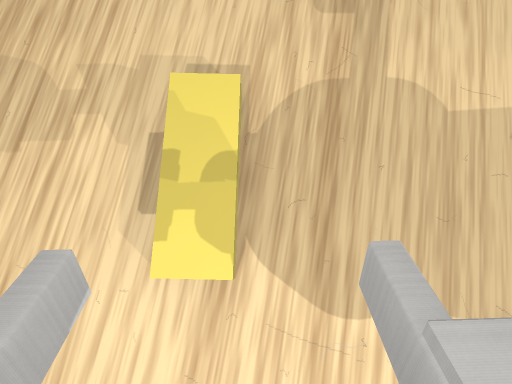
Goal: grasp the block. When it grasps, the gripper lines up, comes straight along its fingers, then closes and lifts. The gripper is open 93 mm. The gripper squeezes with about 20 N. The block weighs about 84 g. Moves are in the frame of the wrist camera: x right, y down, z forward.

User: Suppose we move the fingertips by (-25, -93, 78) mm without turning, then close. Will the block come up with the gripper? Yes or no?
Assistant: Yes

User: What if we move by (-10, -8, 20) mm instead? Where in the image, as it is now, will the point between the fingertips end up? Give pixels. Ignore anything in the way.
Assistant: (204, 234)

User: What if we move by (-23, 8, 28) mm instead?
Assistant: (178, 269)
